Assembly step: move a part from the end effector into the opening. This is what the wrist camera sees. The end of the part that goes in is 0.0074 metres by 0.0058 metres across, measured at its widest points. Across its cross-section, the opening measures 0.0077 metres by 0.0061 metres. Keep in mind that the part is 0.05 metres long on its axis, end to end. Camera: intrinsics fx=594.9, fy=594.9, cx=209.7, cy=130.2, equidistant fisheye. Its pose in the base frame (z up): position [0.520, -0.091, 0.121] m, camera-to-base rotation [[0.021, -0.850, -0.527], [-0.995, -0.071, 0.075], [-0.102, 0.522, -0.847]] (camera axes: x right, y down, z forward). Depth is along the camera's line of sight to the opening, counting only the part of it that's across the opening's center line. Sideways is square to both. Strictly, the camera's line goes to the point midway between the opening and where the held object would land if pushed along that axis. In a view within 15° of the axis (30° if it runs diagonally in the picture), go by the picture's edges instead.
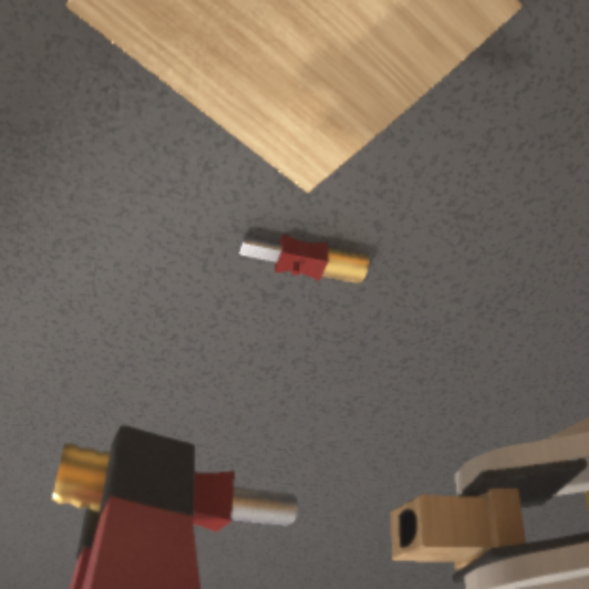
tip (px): (292, 509)
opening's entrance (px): (405, 528)
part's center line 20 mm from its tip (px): (201, 498)
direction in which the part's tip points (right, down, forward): [0.96, 0.26, 0.11]
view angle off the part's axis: 69°
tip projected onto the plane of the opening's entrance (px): (341, 515)
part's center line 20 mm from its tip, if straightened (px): (202, 494)
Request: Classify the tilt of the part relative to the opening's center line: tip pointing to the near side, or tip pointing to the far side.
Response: near side
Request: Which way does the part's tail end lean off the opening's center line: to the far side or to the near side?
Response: far side
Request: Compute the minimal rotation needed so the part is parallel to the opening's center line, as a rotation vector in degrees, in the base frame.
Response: [-2, 1, -3]
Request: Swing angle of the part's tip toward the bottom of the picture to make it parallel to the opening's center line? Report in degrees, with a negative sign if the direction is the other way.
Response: +3
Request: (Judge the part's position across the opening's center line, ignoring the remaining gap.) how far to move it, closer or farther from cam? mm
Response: closer, 26.4 mm
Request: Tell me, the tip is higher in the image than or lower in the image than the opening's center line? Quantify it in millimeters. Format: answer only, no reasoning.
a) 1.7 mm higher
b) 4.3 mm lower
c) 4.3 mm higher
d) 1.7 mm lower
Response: a
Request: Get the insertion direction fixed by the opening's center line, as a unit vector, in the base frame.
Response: [-0.30, -0.95, -0.03]
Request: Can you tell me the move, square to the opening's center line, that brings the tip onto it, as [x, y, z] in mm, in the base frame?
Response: [22.4, -7.5, 11.9]
